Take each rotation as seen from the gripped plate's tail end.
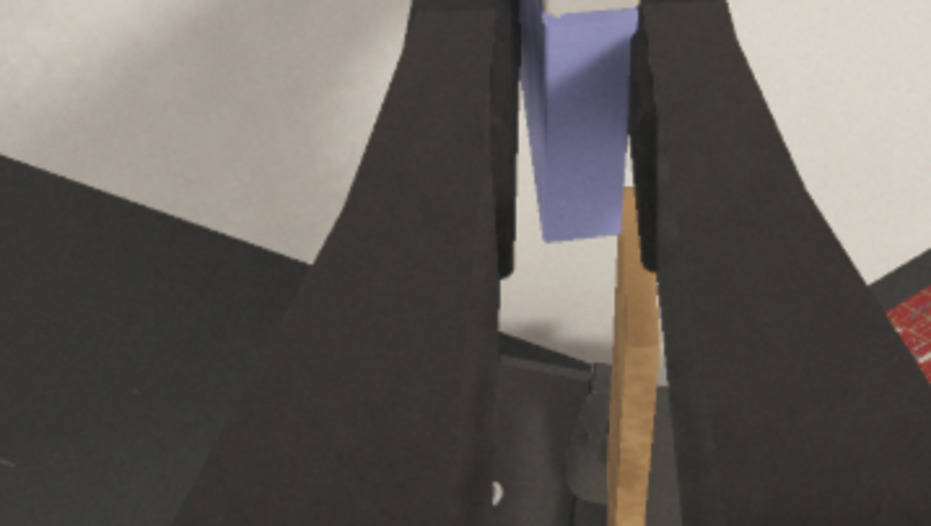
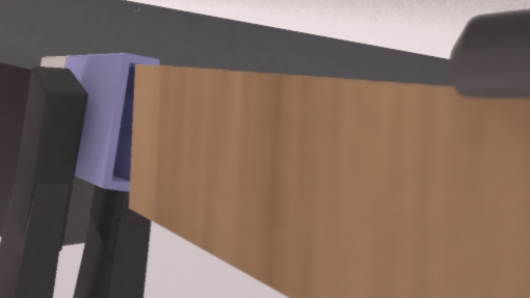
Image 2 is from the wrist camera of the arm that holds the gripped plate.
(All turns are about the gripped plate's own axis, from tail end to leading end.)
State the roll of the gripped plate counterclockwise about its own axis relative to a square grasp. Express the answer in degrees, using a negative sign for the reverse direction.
-9
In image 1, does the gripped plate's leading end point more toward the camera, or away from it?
Toward
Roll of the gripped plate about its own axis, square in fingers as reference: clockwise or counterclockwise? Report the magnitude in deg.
9° clockwise
